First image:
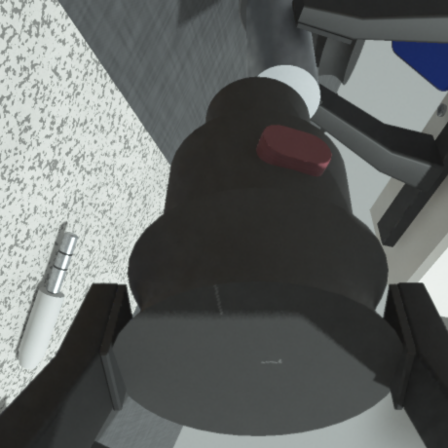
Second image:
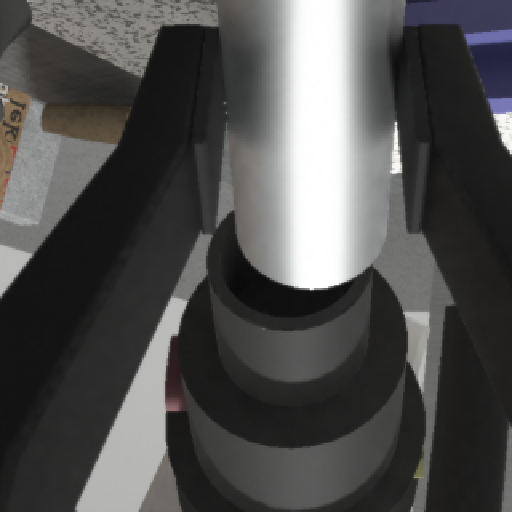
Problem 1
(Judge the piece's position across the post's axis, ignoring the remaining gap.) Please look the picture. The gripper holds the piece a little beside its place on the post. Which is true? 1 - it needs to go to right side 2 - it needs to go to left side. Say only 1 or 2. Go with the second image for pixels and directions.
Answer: 1
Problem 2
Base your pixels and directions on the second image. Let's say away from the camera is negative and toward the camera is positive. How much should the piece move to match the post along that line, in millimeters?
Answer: +9 mm
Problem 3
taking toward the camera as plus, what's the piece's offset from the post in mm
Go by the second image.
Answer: -9 mm
